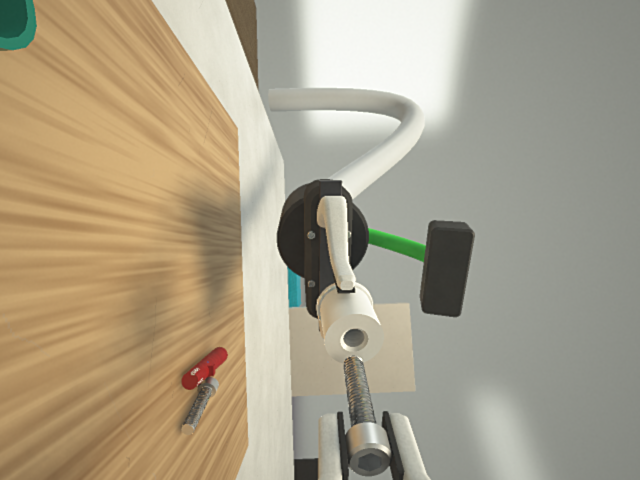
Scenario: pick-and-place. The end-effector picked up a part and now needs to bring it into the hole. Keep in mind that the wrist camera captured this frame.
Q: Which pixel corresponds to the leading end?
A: (353, 363)
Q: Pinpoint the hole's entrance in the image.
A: (354, 340)
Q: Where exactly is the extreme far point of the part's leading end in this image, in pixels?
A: (355, 371)
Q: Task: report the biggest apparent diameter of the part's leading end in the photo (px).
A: 20 px
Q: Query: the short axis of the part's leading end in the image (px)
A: 16 px
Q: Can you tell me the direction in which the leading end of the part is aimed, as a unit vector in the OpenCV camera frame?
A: [-0.01, -0.31, 0.95]
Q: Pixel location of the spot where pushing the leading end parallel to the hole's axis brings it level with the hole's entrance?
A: (352, 360)
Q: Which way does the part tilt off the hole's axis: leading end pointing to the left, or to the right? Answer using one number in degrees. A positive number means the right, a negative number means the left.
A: 3
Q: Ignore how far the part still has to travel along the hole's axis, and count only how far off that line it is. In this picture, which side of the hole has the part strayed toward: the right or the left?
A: It has strayed toward the left.
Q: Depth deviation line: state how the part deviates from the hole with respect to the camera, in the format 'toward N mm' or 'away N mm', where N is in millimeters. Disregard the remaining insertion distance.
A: away 9.0 mm
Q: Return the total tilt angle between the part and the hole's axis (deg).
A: 4°
